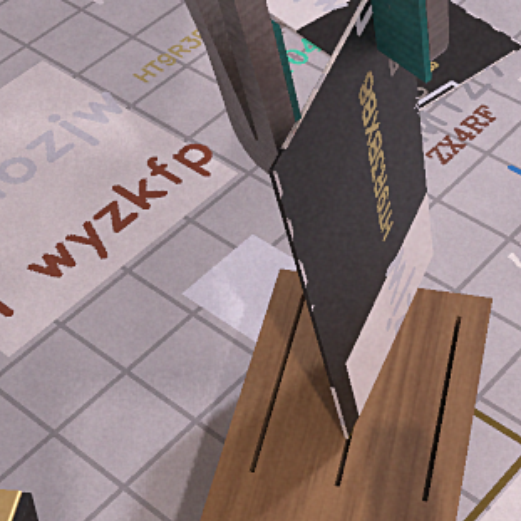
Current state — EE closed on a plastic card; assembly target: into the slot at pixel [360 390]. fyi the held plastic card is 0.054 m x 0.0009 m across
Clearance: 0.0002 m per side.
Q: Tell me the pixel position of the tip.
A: [390, 343]

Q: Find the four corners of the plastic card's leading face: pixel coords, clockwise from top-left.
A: [427, 258], [431, 259], [351, 434], [347, 433]

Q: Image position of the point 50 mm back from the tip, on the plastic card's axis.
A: [365, 198]

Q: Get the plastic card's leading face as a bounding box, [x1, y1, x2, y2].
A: [347, 258, 431, 434]

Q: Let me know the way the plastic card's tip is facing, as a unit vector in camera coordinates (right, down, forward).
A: [0.17, 0.44, 0.88]

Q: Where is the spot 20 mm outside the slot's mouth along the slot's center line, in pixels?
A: [361, 335]

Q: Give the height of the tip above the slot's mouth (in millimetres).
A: 5.9 mm

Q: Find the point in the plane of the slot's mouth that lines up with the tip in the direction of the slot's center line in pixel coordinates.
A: [390, 358]

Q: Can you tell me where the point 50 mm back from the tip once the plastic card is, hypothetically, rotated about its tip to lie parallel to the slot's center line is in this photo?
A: [400, 176]

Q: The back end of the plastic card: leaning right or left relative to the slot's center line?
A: Left

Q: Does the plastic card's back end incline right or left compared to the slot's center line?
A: Left

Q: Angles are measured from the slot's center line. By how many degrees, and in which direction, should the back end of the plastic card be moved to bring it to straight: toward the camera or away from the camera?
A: 6°, away from the camera

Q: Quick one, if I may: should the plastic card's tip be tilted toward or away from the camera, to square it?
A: Toward

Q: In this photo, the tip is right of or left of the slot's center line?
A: Right

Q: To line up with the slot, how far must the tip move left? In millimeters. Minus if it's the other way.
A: 6.8

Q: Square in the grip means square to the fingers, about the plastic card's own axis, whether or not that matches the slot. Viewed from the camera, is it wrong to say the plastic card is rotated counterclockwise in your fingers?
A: No

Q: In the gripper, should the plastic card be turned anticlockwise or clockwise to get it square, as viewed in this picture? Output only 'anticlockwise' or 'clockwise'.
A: clockwise

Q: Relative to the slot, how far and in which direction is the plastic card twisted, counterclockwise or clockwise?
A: It's twisted 12° clockwise.

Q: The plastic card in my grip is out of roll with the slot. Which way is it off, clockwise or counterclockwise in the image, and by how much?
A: Clockwise, by 12°.

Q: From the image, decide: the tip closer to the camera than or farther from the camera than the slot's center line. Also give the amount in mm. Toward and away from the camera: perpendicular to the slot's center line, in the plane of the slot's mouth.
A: Farther, 9.8 mm

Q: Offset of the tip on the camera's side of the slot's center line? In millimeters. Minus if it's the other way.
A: -9.8
